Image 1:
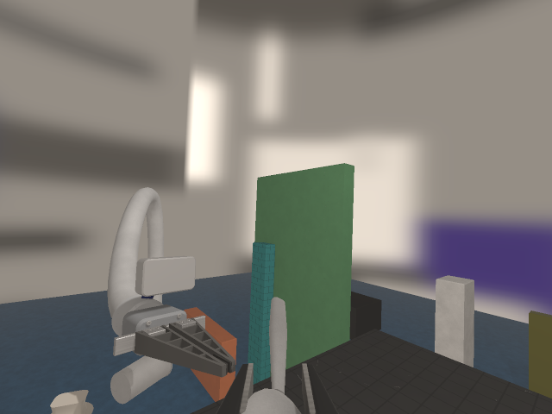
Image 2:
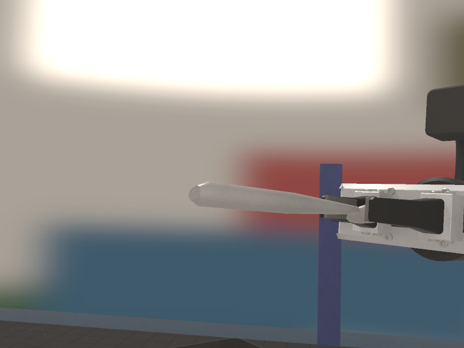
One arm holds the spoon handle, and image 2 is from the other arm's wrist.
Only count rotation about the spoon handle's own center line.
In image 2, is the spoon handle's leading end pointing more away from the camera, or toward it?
toward

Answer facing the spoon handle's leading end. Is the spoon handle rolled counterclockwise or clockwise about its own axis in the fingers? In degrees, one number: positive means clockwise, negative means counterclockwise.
-26

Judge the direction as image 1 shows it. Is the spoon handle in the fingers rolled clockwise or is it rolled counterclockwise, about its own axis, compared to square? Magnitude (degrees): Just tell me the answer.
clockwise, 26°

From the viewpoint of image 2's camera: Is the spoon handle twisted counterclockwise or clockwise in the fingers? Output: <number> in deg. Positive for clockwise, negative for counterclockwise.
-26
